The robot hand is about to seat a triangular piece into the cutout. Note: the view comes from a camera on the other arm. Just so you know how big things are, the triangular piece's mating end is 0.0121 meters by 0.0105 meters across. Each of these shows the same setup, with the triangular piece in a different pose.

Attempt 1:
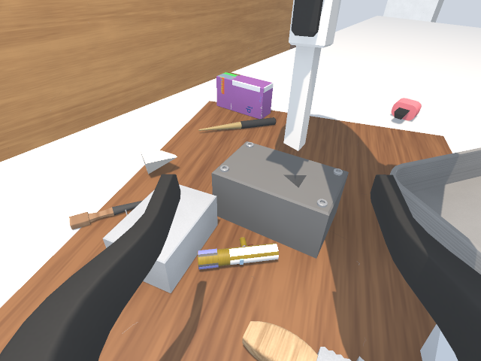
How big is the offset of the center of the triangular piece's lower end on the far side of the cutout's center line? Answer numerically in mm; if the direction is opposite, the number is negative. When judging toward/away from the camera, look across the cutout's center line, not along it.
4.8
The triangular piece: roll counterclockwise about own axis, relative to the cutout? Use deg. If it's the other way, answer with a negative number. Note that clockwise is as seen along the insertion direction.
1.0
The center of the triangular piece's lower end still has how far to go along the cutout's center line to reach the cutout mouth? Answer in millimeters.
18.7 mm

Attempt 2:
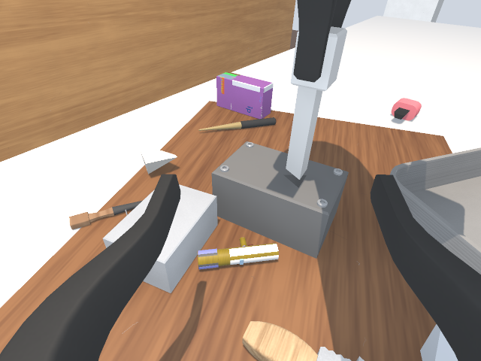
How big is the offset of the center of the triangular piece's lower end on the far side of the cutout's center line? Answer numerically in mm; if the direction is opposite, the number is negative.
0.0
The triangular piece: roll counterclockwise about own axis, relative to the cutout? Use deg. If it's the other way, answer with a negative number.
0.0
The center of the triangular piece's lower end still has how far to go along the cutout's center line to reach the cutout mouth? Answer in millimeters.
4.7 mm

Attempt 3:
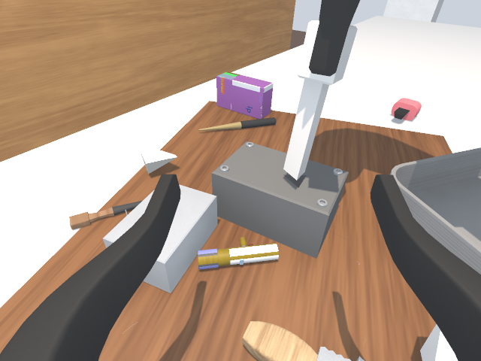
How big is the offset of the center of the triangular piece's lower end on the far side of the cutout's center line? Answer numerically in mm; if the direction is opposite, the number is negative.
-5.1
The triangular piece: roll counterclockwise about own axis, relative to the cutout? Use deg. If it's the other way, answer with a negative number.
-2.8
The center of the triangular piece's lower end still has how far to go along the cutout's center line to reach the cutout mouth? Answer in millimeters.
7.2 mm

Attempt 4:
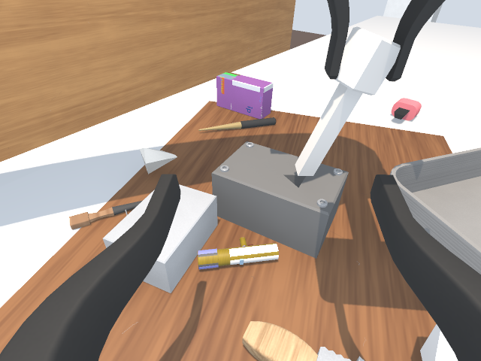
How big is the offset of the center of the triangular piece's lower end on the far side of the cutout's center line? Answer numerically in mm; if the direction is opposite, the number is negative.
-0.6
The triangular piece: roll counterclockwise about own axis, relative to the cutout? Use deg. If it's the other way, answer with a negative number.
-33.0
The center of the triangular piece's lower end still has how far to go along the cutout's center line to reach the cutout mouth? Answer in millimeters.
5.9 mm

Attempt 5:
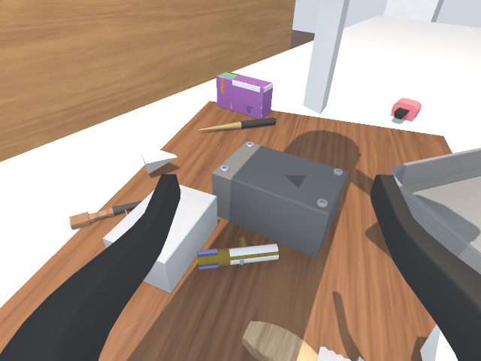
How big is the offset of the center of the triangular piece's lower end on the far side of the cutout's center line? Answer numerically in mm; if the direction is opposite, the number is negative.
4.1
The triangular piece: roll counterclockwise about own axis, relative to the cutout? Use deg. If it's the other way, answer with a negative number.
1.6
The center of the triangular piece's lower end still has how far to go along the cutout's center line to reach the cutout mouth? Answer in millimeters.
41.6 mm

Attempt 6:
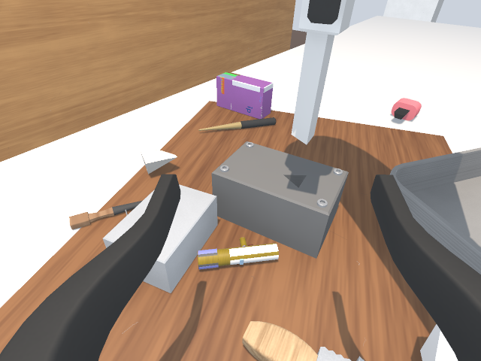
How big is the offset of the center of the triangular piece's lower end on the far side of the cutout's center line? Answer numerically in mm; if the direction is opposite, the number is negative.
0.1
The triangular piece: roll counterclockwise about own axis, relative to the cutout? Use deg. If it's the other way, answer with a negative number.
0.0
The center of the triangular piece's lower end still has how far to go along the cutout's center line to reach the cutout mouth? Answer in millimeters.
26.6 mm

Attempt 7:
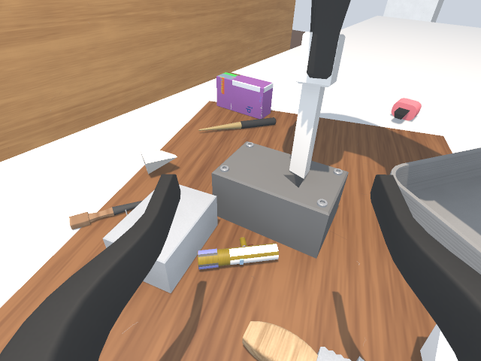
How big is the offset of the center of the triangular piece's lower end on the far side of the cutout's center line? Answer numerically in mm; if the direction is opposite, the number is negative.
4.8
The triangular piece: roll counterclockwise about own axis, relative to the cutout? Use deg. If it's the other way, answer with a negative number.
2.3
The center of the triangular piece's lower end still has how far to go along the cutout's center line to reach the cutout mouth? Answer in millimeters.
1.3 mm

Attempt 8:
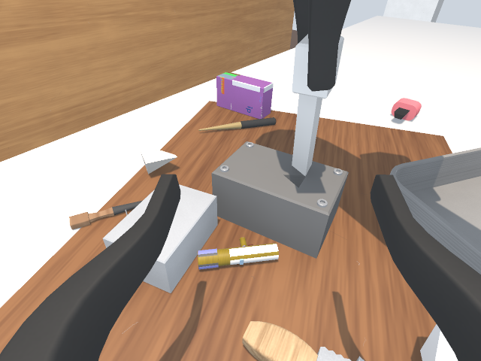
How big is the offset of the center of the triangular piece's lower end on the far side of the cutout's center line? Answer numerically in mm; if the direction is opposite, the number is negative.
10.7
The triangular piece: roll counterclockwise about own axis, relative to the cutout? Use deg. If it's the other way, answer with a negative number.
1.7
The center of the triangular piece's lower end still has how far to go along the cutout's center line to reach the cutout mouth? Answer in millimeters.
0.9 mm
